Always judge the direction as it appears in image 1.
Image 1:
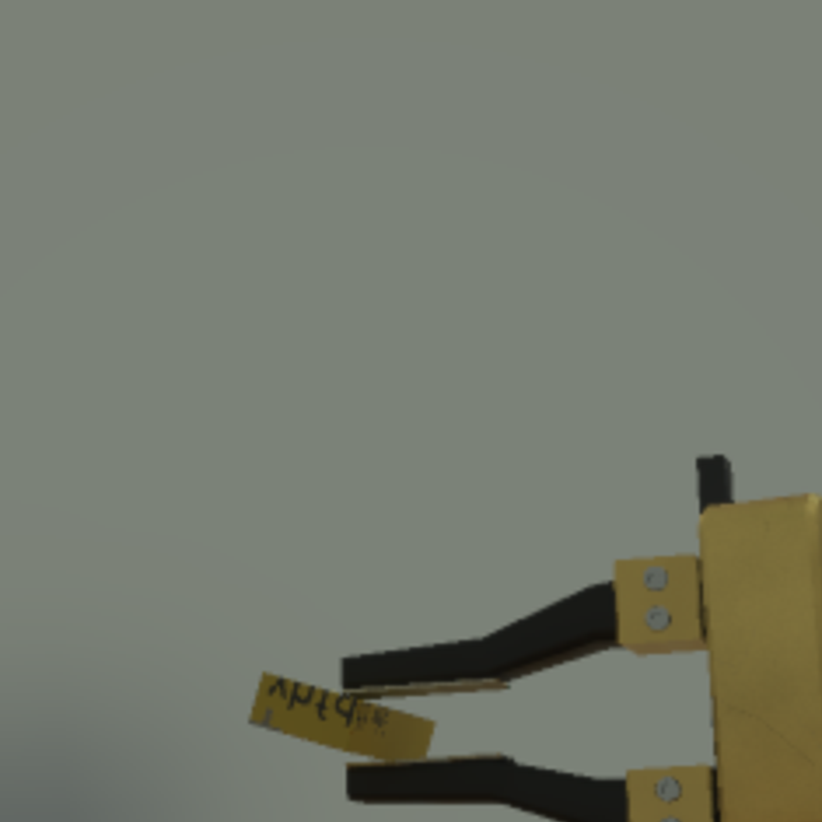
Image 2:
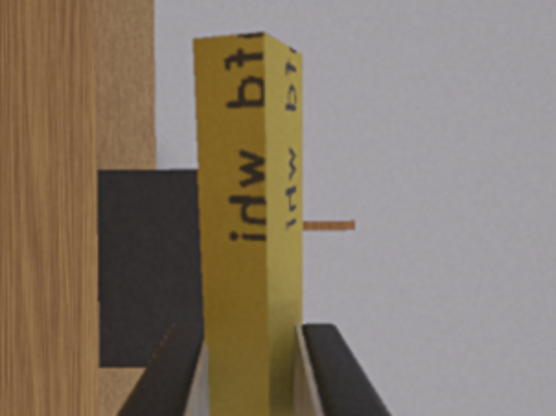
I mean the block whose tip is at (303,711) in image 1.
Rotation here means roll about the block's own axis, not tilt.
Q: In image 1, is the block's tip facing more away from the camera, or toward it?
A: toward
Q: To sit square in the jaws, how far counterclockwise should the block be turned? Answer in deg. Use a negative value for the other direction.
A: 20
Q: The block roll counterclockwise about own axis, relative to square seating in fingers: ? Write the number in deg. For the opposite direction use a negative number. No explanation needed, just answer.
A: -20
